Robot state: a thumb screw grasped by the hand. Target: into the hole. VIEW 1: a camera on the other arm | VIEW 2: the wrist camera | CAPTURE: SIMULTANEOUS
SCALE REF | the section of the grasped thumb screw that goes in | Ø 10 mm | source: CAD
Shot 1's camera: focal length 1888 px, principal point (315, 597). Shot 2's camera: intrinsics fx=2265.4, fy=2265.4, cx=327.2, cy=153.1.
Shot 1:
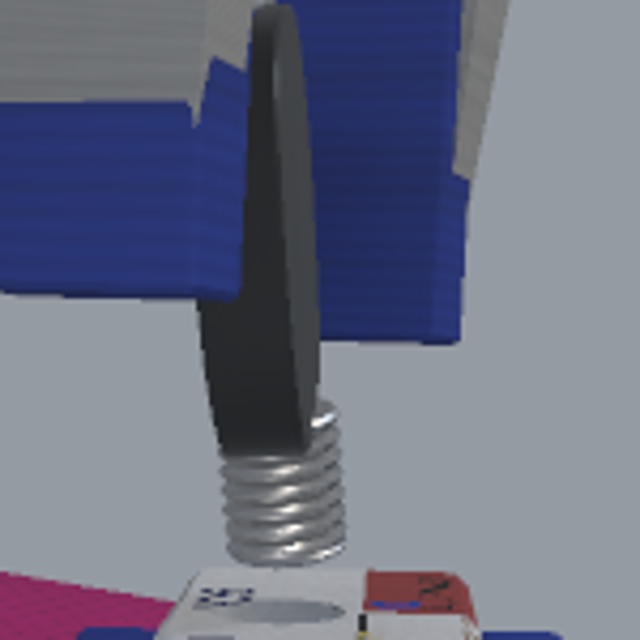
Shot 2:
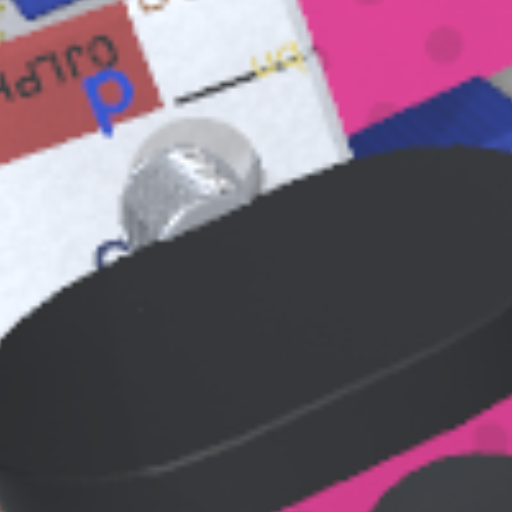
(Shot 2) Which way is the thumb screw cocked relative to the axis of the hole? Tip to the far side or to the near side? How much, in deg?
near side, 2°
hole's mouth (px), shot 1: (278, 611)
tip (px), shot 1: (287, 548)
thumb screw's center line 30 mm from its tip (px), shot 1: (257, 170)
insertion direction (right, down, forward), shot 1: [-0.02, 0.98, 0.18]
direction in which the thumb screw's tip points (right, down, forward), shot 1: [0.07, 0.93, 0.37]
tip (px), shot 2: (177, 202)
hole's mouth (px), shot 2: (196, 180)
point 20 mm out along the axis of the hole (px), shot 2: (211, 277)
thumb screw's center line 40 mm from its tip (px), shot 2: (345, 424)
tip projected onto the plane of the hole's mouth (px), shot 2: (174, 181)
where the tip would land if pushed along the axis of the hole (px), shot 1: (286, 607)
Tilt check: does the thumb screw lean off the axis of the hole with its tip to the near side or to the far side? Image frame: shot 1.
far side
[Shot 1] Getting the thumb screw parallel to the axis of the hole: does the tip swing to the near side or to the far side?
near side
